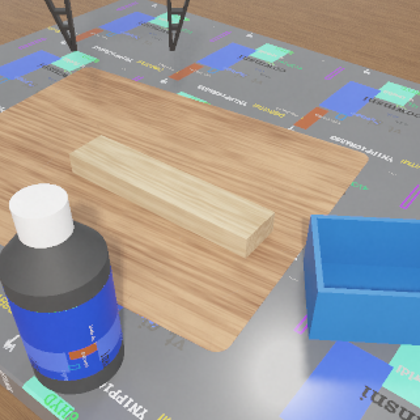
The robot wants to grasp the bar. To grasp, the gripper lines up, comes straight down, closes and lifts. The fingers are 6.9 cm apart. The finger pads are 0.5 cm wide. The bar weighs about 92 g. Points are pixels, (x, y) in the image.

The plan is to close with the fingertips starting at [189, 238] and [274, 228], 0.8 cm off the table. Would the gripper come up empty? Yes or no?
Yes
